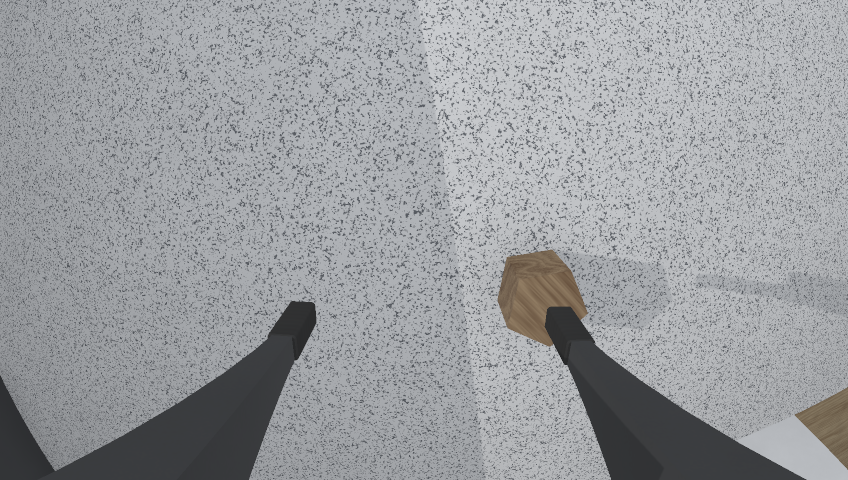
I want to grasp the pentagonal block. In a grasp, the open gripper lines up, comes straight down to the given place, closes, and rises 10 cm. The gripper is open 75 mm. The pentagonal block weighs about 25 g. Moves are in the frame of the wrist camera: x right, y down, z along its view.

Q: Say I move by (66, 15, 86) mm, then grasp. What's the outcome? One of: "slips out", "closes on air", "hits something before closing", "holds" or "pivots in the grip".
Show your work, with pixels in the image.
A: Open fingertips: (483, 313) and (614, 312)
Their height above the table: 21 mm
Way in: clear.
The fingers overlap it by 14 mm from their tips.
Width at the pads: 35 mm
Once gripped, the pads press on it about 20° from head-on.
Weight: about 25 g
Center of mass: (539, 295), 9 mm horizontally from the middle of where it's gripped
The pads can hold that.
Answer: holds

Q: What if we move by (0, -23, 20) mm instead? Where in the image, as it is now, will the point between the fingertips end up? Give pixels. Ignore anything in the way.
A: (430, 245)

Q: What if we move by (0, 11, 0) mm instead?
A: (431, 350)
